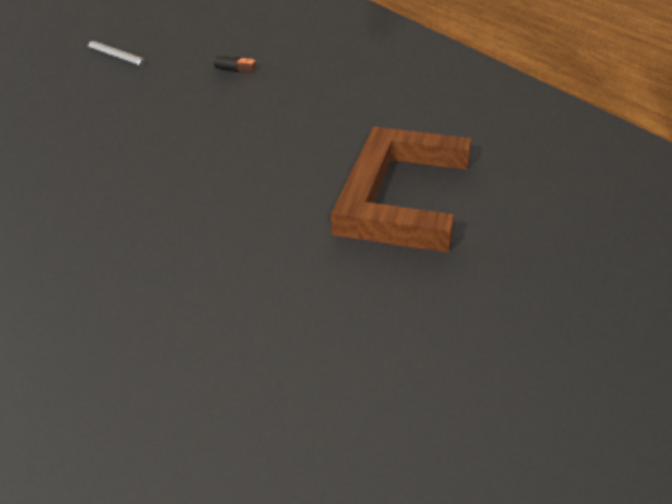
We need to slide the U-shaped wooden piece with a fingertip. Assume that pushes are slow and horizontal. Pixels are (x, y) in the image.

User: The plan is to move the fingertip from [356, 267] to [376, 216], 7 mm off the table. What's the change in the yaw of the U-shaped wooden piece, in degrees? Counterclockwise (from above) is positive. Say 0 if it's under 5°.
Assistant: 0
